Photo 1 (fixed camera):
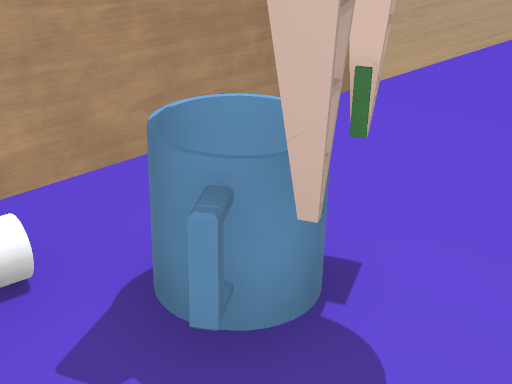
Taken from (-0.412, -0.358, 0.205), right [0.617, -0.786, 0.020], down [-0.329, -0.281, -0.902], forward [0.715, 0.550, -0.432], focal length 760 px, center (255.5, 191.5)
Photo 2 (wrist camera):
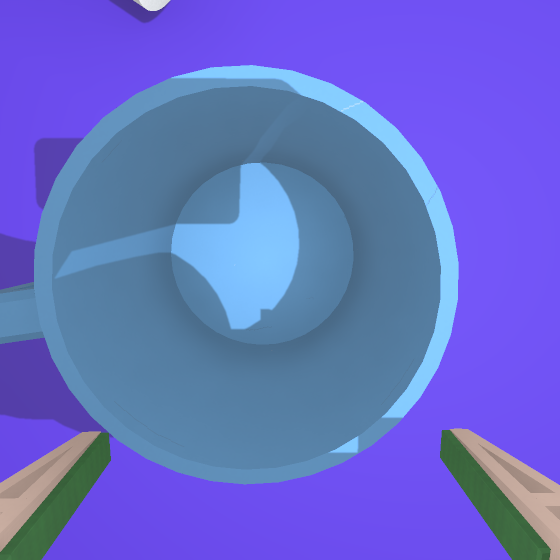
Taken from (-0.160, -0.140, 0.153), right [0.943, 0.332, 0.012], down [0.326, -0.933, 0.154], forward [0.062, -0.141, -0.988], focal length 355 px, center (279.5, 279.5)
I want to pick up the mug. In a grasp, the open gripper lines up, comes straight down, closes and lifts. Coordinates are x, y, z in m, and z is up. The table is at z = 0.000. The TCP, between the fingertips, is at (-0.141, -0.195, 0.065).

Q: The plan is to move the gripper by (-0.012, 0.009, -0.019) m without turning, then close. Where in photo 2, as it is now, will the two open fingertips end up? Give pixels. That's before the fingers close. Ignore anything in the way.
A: (109, 373) and (390, 371)

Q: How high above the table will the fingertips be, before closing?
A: 0.046 m

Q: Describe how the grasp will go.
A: It slips out as the fingers close.

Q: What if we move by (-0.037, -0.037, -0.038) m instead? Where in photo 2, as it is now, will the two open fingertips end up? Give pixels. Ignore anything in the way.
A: (37, 440) and (269, 438)
